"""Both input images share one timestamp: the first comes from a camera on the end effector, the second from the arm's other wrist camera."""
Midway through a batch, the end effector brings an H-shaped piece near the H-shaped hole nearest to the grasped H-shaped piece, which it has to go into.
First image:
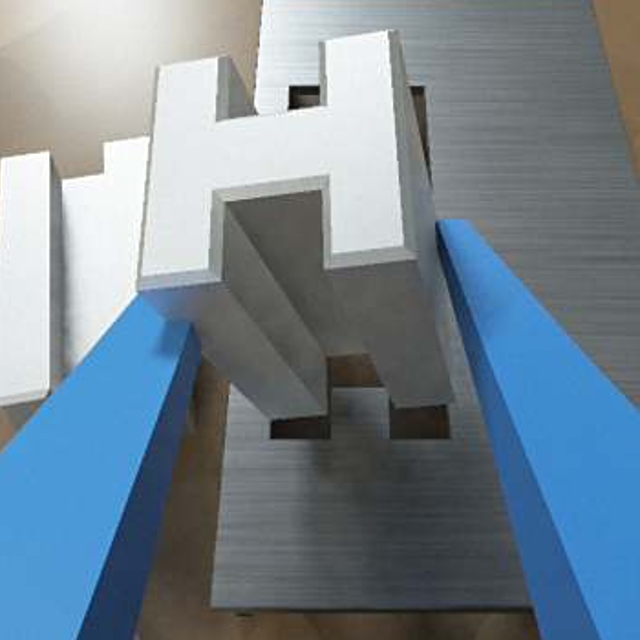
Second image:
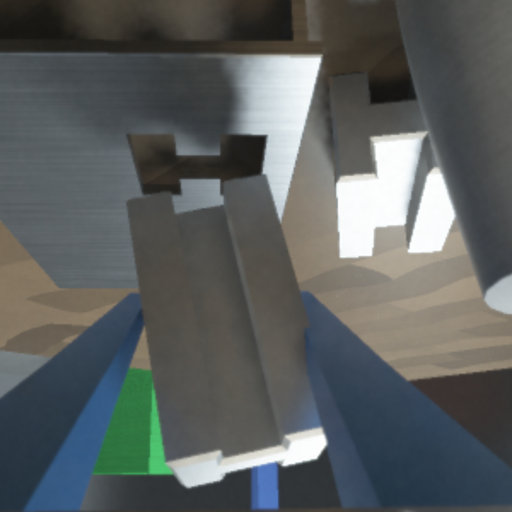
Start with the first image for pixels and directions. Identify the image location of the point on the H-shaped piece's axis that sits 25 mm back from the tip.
[329, 267]

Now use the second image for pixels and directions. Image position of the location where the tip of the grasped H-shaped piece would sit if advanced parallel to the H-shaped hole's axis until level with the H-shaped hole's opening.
[200, 166]

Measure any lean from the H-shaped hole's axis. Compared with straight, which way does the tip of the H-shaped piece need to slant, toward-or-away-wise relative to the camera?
Toward the camera

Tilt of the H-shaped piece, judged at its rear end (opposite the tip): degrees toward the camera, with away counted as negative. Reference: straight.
8°

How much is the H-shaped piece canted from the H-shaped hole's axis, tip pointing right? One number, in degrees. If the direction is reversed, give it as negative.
-11

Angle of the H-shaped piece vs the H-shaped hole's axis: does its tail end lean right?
Yes

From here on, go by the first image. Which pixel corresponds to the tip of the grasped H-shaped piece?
[358, 324]

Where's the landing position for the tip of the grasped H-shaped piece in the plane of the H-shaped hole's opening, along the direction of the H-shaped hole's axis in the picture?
[357, 361]

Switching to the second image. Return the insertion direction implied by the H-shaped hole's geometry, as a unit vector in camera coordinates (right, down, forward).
[-0.01, -0.93, 0.36]

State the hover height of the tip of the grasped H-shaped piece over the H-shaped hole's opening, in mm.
15.0

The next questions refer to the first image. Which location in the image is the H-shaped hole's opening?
[359, 357]

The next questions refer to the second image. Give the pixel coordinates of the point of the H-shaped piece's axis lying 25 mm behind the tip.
[220, 309]

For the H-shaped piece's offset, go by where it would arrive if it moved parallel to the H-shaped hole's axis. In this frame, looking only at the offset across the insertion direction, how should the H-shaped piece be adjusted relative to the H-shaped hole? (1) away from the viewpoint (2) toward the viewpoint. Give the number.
1

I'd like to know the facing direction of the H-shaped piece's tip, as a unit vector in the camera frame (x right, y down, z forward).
[-0.21, -0.86, 0.47]

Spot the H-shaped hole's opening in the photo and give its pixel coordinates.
[199, 167]

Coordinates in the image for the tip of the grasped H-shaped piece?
[200, 218]

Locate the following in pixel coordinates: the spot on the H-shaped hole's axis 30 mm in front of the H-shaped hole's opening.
[198, 277]
